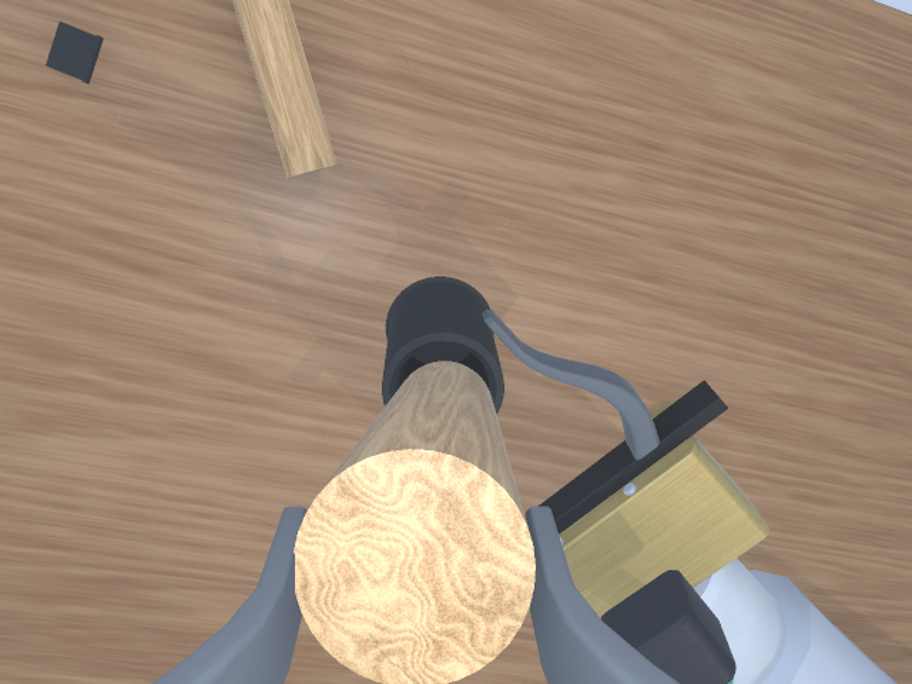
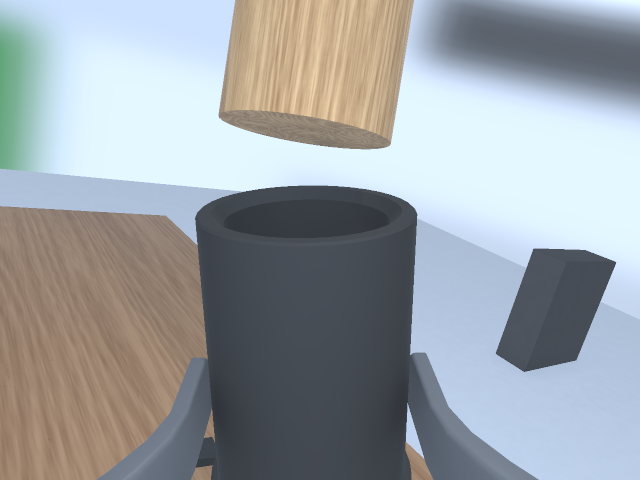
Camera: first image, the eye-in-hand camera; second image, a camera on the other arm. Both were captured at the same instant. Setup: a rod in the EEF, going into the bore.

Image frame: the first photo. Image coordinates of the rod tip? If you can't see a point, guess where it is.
(444, 409)

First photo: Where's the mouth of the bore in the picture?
(443, 390)

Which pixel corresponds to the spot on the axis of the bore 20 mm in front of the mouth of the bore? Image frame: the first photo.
(444, 420)

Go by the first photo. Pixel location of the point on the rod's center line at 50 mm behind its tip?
(438, 442)

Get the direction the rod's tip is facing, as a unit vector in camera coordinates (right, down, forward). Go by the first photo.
[0.01, -0.05, 1.00]

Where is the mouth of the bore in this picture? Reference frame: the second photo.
(306, 208)

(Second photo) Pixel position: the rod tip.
(305, 132)

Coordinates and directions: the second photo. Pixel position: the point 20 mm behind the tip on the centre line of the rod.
(323, 10)

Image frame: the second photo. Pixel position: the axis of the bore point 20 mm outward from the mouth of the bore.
(304, 89)

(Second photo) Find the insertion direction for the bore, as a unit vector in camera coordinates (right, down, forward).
[0.01, 0.95, 0.32]

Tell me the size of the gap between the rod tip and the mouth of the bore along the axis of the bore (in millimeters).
13.1 mm

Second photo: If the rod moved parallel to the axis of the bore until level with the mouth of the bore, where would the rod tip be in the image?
(306, 208)

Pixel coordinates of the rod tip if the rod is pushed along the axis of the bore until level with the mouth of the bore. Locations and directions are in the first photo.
(443, 390)

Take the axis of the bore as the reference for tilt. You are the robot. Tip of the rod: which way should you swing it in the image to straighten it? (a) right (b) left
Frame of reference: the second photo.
a

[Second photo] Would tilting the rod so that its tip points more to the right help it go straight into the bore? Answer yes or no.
yes

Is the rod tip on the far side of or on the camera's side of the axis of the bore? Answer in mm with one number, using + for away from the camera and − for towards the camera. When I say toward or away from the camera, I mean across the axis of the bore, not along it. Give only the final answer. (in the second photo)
0.0

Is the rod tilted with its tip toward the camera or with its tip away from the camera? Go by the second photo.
It's tilted 16° with its tip toward the camera.

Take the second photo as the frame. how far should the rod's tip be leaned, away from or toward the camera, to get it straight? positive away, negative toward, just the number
+16°

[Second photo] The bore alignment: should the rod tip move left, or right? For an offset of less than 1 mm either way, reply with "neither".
neither

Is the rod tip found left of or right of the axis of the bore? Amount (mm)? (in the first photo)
0.0 mm

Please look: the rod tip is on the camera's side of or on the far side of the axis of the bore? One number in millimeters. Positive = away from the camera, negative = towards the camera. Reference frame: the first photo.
0.0
